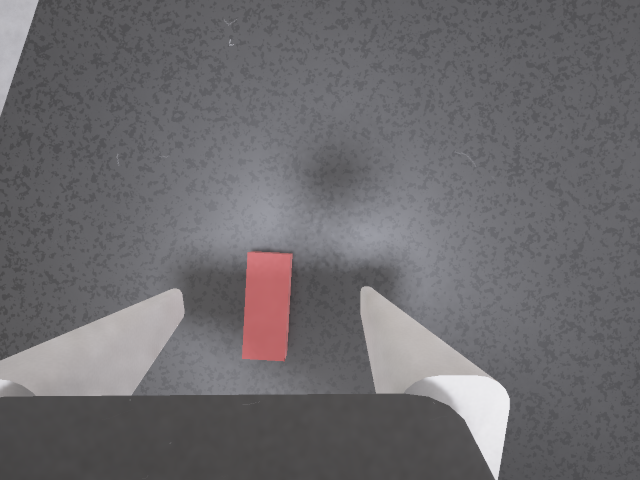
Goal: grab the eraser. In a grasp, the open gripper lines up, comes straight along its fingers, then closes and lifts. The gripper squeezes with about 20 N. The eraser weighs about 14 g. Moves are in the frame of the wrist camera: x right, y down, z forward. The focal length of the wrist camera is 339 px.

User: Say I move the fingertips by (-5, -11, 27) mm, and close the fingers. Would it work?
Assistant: No

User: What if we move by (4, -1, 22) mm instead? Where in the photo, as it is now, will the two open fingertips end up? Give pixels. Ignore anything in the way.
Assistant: (207, 292) and (362, 290)

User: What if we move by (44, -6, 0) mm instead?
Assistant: (280, 289) and (457, 287)

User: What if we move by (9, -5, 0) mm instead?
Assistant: (204, 292) and (381, 290)
